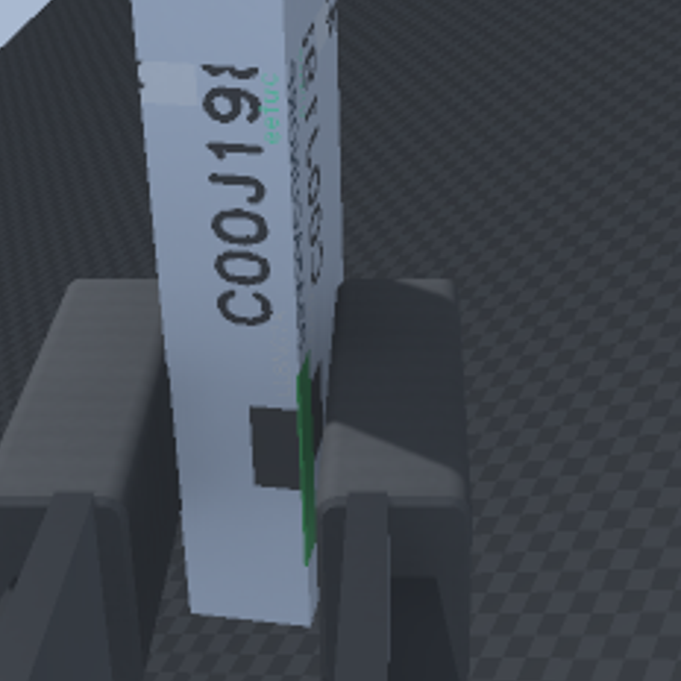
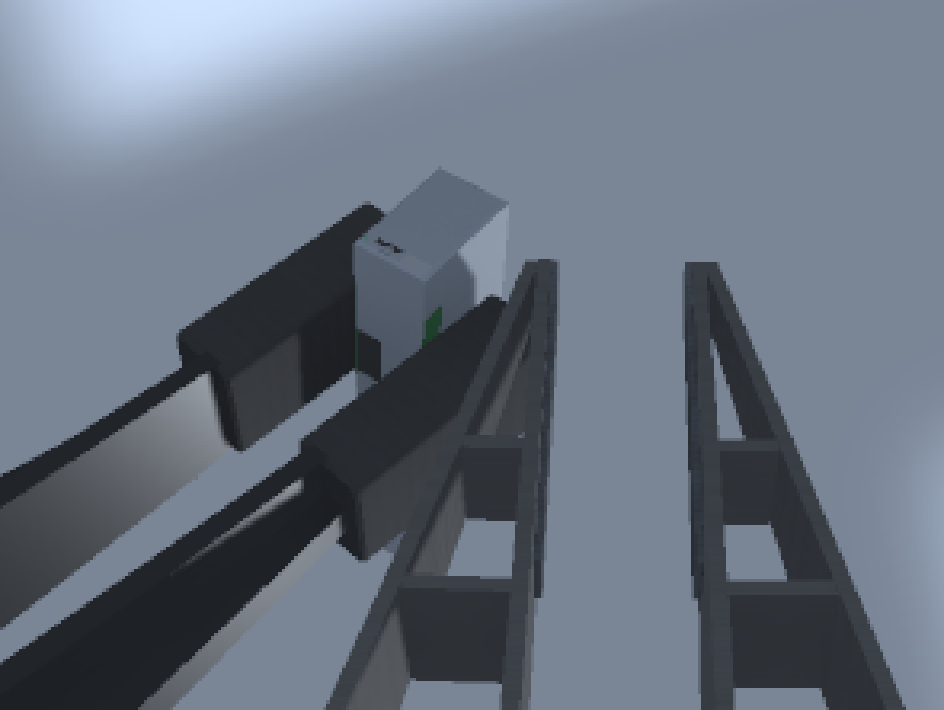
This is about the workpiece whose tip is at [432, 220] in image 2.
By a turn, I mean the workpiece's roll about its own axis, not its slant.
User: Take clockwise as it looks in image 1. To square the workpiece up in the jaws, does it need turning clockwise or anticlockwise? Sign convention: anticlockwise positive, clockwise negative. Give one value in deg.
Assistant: 9
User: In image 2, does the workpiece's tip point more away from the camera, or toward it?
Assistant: Toward
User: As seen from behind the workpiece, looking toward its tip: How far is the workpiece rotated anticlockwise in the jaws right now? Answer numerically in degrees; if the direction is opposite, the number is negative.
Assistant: -9
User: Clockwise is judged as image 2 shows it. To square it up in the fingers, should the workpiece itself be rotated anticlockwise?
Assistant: No
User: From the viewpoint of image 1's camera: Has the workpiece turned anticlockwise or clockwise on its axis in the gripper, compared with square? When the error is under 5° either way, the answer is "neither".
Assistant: Clockwise
